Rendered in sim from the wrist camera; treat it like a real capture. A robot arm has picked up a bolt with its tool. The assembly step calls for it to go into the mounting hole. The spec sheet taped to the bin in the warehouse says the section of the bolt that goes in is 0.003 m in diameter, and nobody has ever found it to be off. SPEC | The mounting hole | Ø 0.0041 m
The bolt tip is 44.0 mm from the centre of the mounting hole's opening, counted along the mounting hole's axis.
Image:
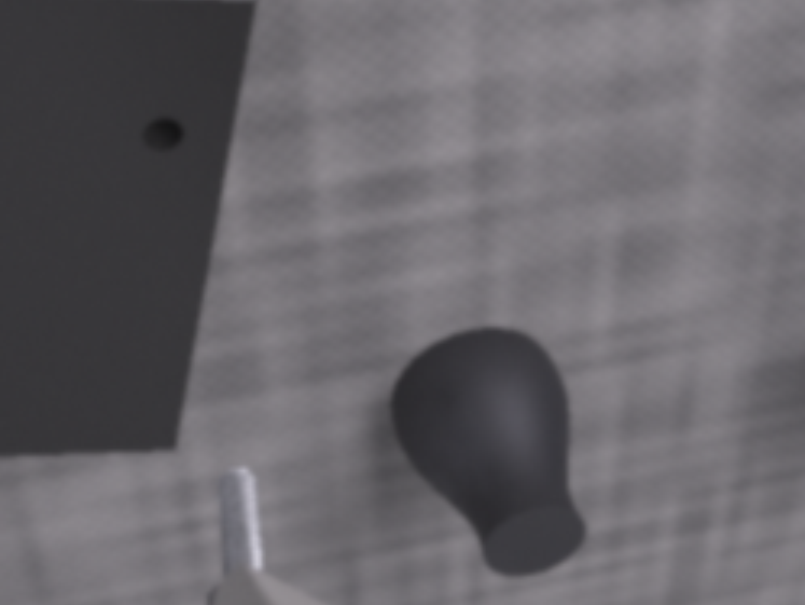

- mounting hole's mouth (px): (163,134)
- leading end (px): (236,480)
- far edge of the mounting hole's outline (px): (166,150)
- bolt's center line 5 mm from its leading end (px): (240,532)
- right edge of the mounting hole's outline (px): (183,130)
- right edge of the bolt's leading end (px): (256,477)
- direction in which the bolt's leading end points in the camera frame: [-0.07, -0.60, 0.80]
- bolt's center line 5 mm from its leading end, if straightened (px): (249,532)
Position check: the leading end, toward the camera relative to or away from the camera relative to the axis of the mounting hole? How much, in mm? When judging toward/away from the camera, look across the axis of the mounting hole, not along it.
0 mm
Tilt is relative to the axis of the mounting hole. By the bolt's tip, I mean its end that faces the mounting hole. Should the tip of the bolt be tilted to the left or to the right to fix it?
The tip should be tilted to the left.
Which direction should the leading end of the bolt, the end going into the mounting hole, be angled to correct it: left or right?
left
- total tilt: 7°
